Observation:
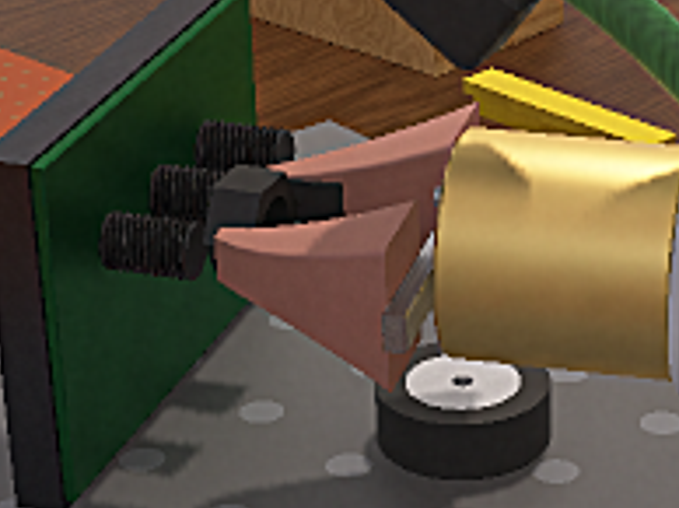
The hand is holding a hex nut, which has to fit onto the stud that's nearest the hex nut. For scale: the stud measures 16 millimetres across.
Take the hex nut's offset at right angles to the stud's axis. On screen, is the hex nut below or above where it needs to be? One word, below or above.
above
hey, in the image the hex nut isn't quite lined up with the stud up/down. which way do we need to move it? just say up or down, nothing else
down
